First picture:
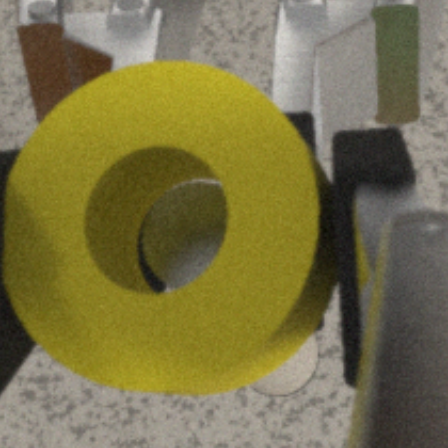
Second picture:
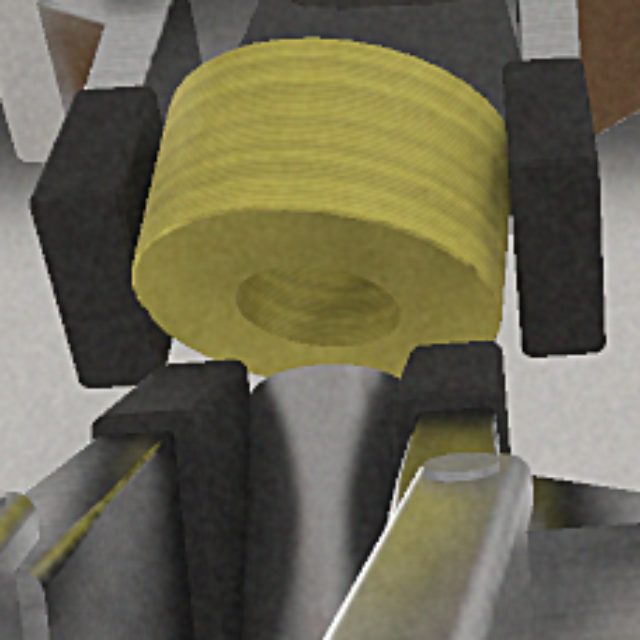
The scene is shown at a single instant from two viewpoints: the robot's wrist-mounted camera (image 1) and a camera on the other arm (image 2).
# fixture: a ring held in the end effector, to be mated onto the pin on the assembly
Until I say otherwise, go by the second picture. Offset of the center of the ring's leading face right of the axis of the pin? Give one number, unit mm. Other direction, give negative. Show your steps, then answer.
Leading end at (318, 308), pin at (331, 398)
Gap along the axis ≈ 11.2 mm
Pushed straight on, it lands at (317, 414)
Its miss has a component of 13.9 px left
Scale that way ≈ 10.99 px/mm
Offset = 13.9 / 10.99 = 1.3 mm
=> -1.3
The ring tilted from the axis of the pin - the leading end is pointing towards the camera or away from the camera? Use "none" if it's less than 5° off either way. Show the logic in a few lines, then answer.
Leading end at (318, 308)
10 mm back along its center line: (331, 221)
If it were straight, that would be at (319, 219)
The difference has a component of 0.9 px away from the camera
At about 5.09 px/mm, that's 0.9 / 5.09 = 0.2 mm
Its tail end leans asin(0.2 / 10) = 1° that way, so its leading end points towards the camera
=> none
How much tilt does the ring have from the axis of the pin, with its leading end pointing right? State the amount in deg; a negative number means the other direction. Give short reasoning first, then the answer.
Leading end at (318, 308)
10 mm back along its center line: (331, 221)
If it were straight, that would be at (319, 219)
The difference has a component of 12.7 px right
At about 10.12 px/mm, that's 12.7 / 10.12 = 1.3 mm
Its tail end leans asin(1.3 / 10) = 7° that way, so its leading end points left
=> -7
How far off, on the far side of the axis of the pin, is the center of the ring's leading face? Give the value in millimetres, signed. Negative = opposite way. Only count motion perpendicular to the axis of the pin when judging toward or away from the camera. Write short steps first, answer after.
The second picture: leading end at (318, 308), pin at (331, 398)
The first picture: leading end at (199, 244), pin at (197, 235)
Let g be the gap along the axis, d the offset away from the second picture's camera, and s the offset to the right in the second picture
s ≈ -1.3 mm
In the second picture it looks 8.8 mm out along the axis: 0.91 g - 0.41 d = 8.8
In the first picture it looks -1.0 mm out along the axis: 0.24 g - 0.88 d + 0.4 s = -1.0
Solving: g = 11.3 mm, d = 3.6 mm
=> 3.6
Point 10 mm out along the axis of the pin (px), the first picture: (186, 220)
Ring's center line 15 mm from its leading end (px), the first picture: (165, 224)
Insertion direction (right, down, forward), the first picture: [0.04, 0.37, 0.93]
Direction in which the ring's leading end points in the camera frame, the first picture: [0.16, 0.32, 0.93]
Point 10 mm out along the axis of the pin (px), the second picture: (331, 302)
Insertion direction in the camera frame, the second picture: [0.07, 0.86, -0.50]
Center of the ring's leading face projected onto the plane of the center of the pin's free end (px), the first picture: (211, 260)
